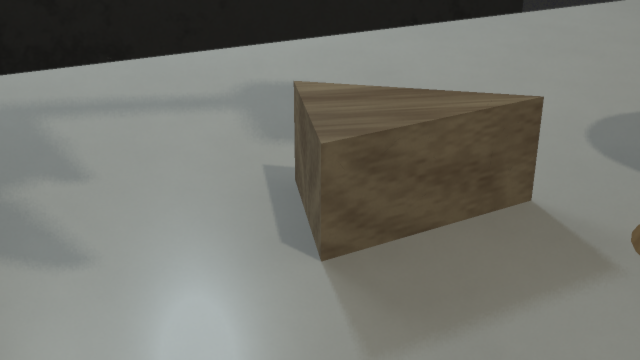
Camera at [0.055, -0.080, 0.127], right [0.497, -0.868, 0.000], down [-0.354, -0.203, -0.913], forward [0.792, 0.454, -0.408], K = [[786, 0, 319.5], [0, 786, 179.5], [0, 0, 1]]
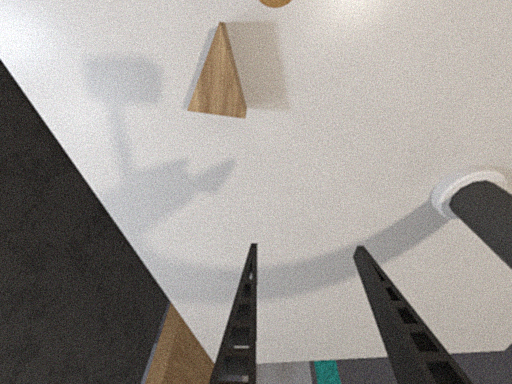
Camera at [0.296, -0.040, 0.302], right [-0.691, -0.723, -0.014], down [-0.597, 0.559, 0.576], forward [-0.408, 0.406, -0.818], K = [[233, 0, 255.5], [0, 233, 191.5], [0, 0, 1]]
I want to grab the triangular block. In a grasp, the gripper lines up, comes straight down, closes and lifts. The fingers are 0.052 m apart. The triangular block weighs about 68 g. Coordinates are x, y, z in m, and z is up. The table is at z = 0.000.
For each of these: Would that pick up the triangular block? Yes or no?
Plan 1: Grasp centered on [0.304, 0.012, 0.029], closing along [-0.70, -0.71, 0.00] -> Yes
